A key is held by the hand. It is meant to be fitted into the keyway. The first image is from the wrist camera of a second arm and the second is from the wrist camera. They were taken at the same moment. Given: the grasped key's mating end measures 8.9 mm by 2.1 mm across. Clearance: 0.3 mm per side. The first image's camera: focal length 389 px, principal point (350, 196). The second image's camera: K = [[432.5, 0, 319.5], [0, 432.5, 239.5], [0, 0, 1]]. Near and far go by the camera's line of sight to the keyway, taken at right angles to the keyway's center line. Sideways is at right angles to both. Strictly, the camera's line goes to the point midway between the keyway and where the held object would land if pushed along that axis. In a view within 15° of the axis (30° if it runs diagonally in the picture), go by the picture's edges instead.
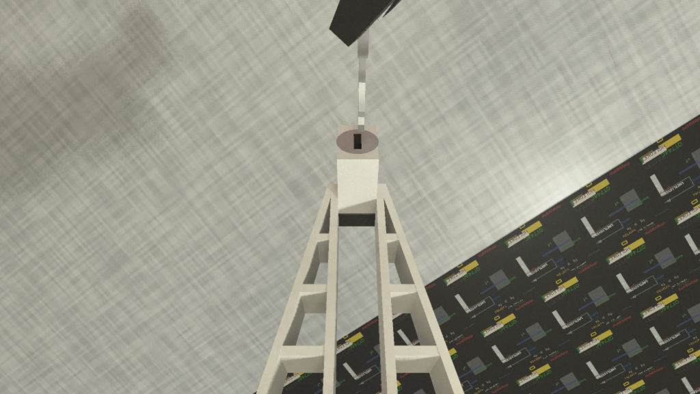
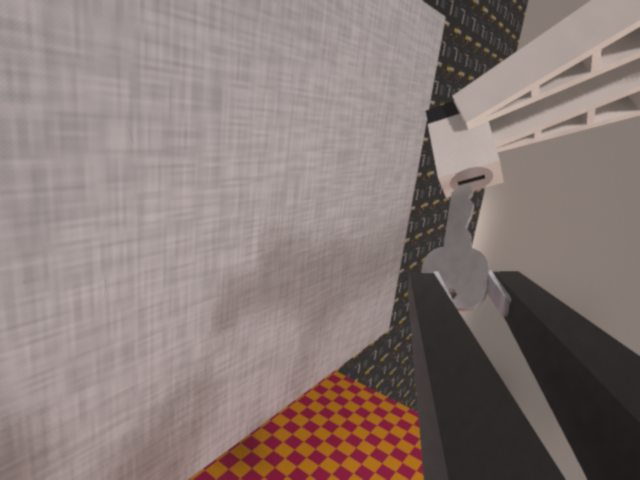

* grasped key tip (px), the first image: (361, 131)
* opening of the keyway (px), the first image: (357, 141)
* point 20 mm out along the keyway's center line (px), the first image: (358, 88)
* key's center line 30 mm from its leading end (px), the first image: (362, 38)
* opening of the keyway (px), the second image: (471, 180)
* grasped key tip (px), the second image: (465, 186)
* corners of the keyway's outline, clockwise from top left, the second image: (457, 181), (484, 174), (485, 178), (458, 185)
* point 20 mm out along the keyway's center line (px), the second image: (482, 228)
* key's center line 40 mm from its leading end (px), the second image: (451, 293)
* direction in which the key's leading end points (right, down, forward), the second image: [0.24, -0.90, 0.37]
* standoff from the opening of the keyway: 2.8 mm
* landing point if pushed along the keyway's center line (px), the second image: (464, 179)
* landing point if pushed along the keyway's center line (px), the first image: (360, 137)

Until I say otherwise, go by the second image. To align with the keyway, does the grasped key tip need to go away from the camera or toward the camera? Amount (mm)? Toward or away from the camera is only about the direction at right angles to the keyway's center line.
away, 1.1 mm

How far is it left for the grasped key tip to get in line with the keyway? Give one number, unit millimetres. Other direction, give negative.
-2.2

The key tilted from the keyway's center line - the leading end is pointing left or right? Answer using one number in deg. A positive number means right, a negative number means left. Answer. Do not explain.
16

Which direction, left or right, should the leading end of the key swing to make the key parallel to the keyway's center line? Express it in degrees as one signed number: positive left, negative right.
16

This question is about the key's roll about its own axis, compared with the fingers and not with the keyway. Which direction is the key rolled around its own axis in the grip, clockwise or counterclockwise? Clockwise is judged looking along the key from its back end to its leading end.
counterclockwise
